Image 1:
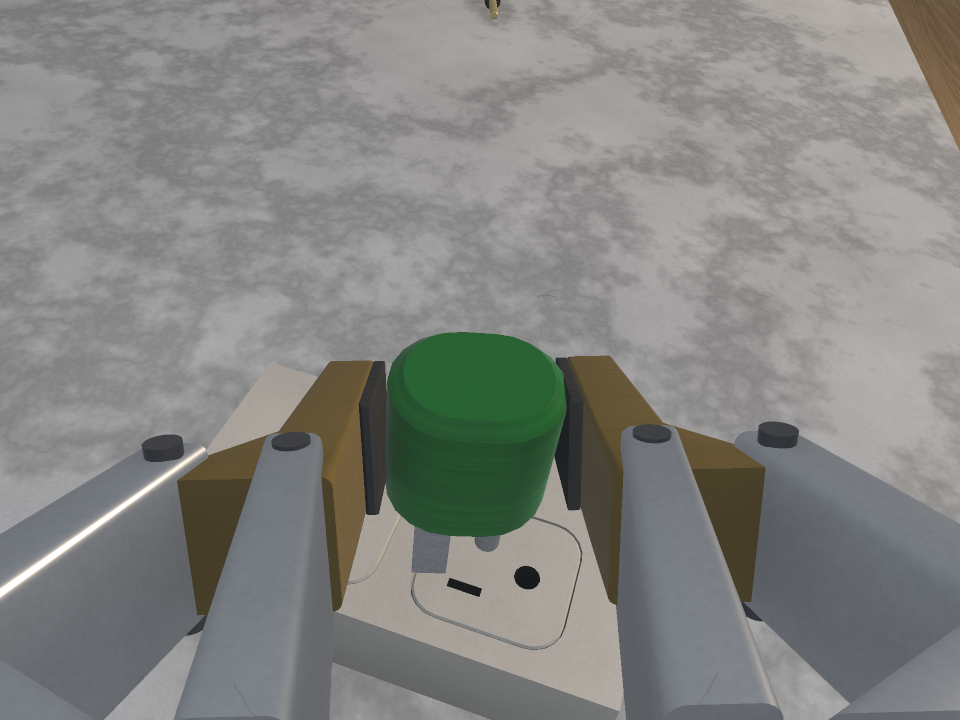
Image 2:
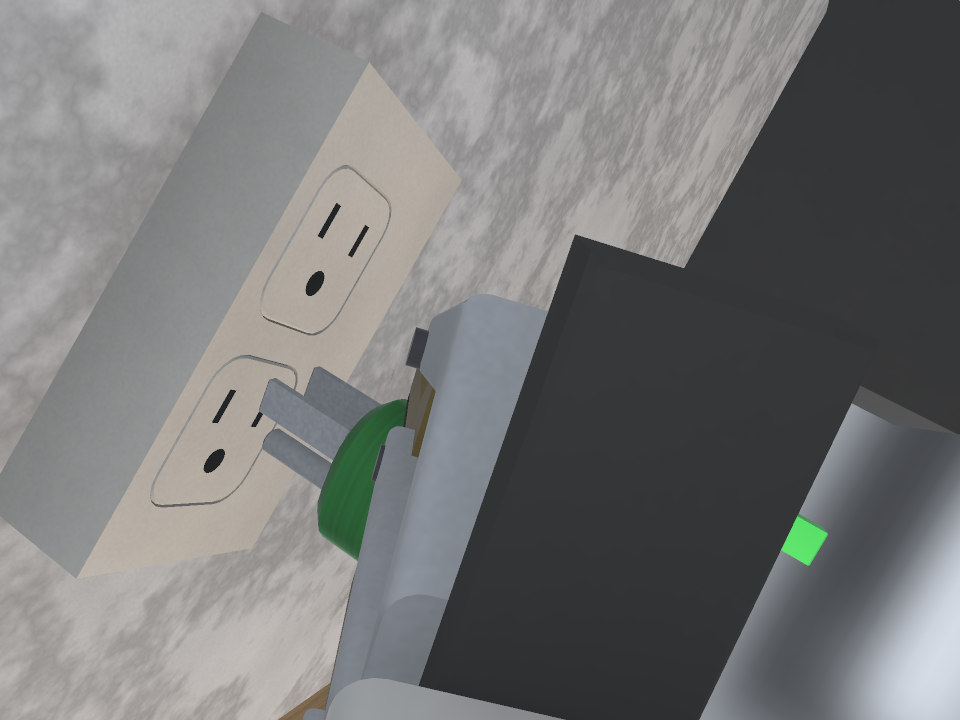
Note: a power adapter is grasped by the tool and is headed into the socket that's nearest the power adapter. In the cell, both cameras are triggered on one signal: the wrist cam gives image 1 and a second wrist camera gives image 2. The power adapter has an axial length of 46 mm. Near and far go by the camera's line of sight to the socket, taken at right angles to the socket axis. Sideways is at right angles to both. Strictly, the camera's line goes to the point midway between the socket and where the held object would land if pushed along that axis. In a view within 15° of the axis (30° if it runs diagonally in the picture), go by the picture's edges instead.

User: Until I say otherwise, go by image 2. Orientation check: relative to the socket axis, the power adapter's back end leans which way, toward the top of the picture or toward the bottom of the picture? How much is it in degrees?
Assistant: 0 degrees
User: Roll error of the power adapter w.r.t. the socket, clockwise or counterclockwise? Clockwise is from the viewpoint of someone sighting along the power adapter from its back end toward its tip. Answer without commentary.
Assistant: counterclockwise
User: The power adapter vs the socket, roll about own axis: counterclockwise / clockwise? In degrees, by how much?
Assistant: counterclockwise, 19 degrees
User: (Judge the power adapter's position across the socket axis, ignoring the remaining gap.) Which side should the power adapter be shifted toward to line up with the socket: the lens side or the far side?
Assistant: the far side
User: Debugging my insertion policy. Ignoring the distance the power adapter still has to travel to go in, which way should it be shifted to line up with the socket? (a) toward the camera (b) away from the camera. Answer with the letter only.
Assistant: b
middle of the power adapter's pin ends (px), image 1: (456, 541)
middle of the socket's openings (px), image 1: (498, 568)
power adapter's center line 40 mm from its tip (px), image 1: (476, 402)
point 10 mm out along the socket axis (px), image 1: (504, 541)
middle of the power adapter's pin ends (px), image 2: (280, 411)
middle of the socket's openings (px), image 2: (230, 433)
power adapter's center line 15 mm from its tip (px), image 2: (345, 453)
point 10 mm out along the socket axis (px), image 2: (270, 461)
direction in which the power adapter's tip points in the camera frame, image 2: [-0.83, -0.48, 0.29]
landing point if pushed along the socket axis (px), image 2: (248, 390)
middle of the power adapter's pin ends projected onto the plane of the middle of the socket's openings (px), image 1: (453, 562)
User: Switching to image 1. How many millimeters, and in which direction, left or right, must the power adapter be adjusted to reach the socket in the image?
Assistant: 9.1 mm, right
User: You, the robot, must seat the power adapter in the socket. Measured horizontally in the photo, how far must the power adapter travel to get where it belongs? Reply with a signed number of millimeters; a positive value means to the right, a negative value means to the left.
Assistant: +9.1 mm
